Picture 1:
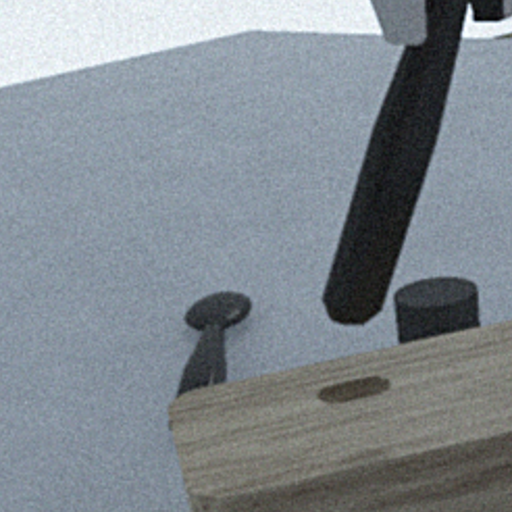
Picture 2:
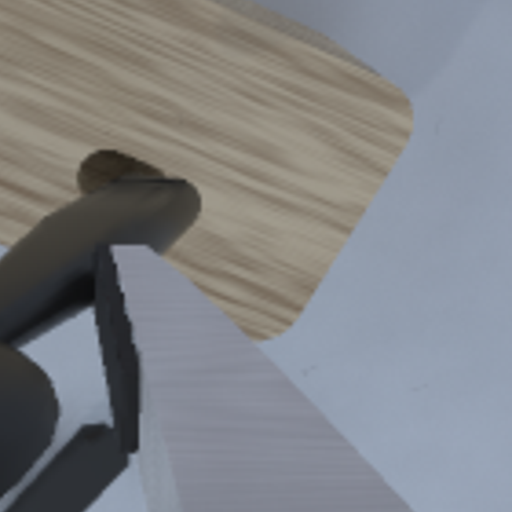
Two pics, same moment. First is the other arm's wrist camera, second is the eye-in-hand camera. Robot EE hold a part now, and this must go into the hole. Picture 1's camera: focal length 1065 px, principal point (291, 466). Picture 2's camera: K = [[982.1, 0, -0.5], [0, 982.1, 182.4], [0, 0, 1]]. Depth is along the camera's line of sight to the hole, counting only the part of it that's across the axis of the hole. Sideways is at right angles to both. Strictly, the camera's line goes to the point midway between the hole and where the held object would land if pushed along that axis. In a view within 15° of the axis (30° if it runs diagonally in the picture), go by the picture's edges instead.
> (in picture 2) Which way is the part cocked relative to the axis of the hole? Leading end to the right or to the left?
right

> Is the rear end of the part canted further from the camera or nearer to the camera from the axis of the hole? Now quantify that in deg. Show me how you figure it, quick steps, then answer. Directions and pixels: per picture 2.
Leading end at (157, 198)
50 mm back along its center line: (75, 259)
If it were straight, that would be at (217, 351)
The difference has a component of 114.8 px nearer to the camera
At about 7.19 px/mm, that's 114.8 / 7.19 = 16.0 mm
Its rear end leans asin(16.0 / 50) = 19° that way, so its leading end points further from the camera
Final answer: 19 degrees nearer

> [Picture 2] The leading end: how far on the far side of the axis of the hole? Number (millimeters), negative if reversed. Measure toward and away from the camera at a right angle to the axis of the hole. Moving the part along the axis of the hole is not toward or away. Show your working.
Picture 2: leading end at (157, 198), hole at (123, 184)
Picture 1: leading end at (346, 320), hole at (353, 389)
Let g be the gap along the axis, d the offset away from picture 2's camera, and s the offset to the right in picture 2
s ≈ 4.9 mm
In picture 2 it looks 4.0 mm out along the axis: 0.38 g + 0.92 d - 0.03 s = 4.0
In picture 1 it looks 15.9 mm out along the axis: 0.91 g + 0.23 d - 0.34 s = 15.9
Solving: g = 20.3 mm, d = -3.9 mm
Final answer: -3.9

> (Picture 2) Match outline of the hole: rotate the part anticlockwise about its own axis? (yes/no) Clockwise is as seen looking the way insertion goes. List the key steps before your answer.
Across its leading end, its midline runs from (156, 213) to (158, 182)
Matched to the hole, that would run from (150, 211) to (164, 184)
So it's rolled about 25° anticlockwise
Final answer: no
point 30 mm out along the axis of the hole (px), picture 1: (338, 272)
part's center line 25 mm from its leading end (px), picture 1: (379, 216)
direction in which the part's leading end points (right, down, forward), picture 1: [-0.27, 0.86, 0.43]
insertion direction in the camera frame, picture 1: [0.15, 0.87, 0.47]
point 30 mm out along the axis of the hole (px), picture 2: (144, 251)
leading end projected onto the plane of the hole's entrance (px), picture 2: (141, 157)
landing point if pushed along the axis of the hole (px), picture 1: (357, 400)

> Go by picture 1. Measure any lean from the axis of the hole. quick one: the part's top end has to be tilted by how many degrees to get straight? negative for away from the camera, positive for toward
+2°

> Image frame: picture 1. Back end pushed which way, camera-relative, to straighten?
Toward the camera.
